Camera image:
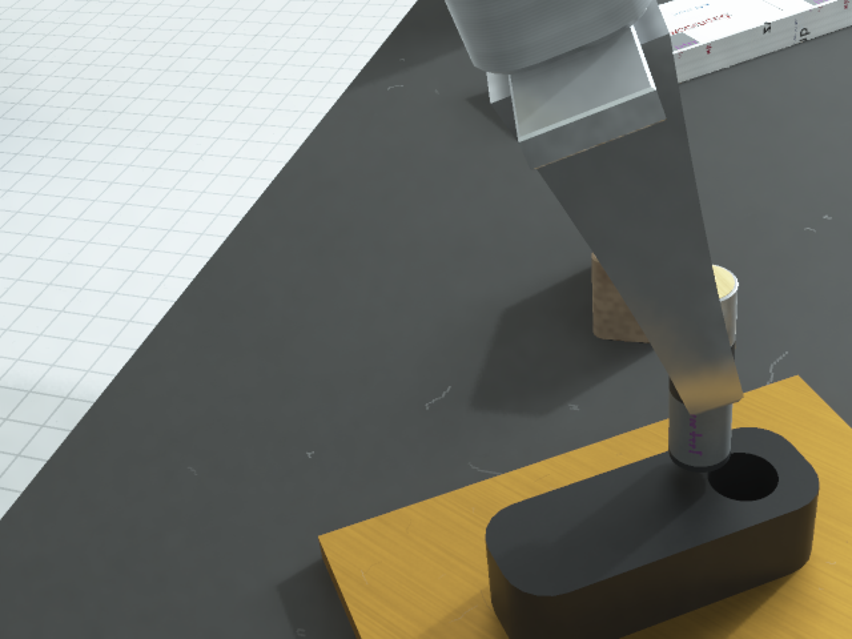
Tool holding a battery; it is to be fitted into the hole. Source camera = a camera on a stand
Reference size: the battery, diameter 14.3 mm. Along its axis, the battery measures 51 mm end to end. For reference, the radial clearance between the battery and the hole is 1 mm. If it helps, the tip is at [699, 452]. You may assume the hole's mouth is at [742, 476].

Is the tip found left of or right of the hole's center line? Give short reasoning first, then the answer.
Tip at [699, 452], hole at [742, 476]
Gap along the axis ≈ 4.5 mm
Pushed straight in, it lands at [698, 466]
Its miss has a component of 44.5 px left
Scale that way ≈ 4.35 px/mm
Offset = 44.5 / 4.35 = 10.2 mm
So: left
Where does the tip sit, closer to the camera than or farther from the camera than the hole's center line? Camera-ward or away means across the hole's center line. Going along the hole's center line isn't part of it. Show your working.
Tip at [699, 452], hole at [742, 476]
Gap along the axis ≈ 4.5 mm
Pushed straight in, it lands at [698, 466]
Its miss has a component of 6.8 px farther from the camera
Scale that way ≈ 2.94 px/mm
Offset = 6.8 / 2.94 = 2.3 mm
So: farther
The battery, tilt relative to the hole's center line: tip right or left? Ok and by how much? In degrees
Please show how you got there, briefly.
Tip at [699, 452]
10 mm back along its center line: [700, 421]
If it were straight, that would be at [700, 420]
The difference has a component of 0.5 px left
At about 4.43 px/mm, that's 0.5 / 4.43 = 0.1 mm
Its top leans asin(0.1 / 10) = 1° that way, so its tip points right
So: 1° right
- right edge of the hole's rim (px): [778, 479]
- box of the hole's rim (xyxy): [707, 452, 778, 501]
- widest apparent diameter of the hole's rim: 72 px
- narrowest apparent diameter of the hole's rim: 48 px
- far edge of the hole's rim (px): [743, 452]
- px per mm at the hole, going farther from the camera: 3.0
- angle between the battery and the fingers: 17°
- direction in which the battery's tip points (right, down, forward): [0.11, 0.79, 0.61]
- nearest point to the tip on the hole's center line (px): [743, 462]
